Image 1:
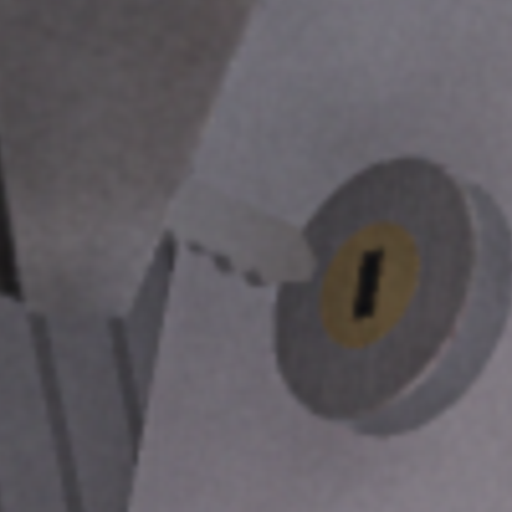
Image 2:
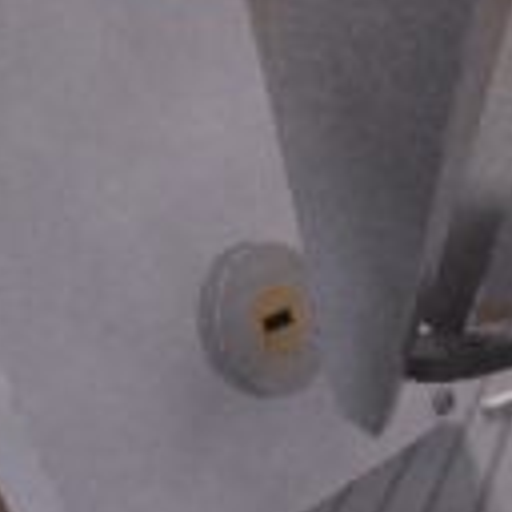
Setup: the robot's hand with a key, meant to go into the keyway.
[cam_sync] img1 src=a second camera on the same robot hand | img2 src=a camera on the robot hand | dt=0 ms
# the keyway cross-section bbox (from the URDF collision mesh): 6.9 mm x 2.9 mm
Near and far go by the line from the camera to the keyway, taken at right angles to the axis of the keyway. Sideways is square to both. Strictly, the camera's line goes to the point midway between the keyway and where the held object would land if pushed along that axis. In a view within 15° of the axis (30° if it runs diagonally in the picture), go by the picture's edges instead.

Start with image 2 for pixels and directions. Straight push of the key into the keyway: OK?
No. Tilt the key's tail end 2.2° toward the top of the picture, pivoting on its tip. Twist it 11.3° anticlockwise, as seen from its tail end. Move the key 4 mm toward the top of the picture and 1 mm toward the viewer. Then guide it straight in.

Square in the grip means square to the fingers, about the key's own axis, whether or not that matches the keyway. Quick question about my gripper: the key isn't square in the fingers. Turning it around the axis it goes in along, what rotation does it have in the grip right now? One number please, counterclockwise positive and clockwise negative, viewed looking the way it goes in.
-30.5°
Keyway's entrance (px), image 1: (368, 284)
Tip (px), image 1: (304, 271)
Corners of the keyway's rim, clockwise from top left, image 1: (362, 252), (384, 247), (374, 317), (351, 320)
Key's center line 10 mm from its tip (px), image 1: (222, 234)
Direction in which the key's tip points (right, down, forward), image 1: [0.80, 0.21, 0.56]
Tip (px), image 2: (299, 345)
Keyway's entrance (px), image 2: (277, 320)
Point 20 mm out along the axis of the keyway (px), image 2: (358, 319)
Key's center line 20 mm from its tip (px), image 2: (383, 350)
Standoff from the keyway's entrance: 4 mm
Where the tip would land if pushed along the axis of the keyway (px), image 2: (283, 345)
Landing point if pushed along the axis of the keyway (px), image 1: (336, 287)

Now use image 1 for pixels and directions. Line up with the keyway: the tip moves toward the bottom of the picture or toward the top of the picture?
Up

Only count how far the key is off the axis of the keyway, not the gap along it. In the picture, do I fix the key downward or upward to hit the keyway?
Fix it upward in the picture.
